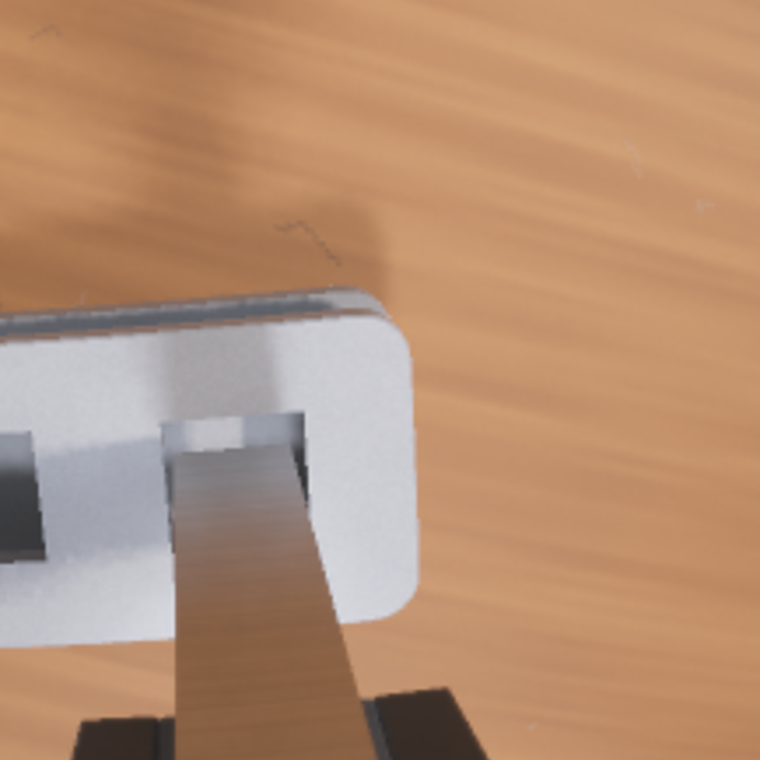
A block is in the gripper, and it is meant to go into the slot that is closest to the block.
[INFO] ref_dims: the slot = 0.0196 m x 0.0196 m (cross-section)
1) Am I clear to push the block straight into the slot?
Yes. It's lined up and straight, so slide it straight in.
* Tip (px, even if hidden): (235, 500)
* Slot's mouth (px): (237, 483)
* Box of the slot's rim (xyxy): [159, 410, 311, 553]
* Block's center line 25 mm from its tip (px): (245, 578)
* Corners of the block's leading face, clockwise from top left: (177, 455), (285, 446), (291, 543), (186, 552)
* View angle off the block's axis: 22 degrees
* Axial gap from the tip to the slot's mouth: 8.0 mm
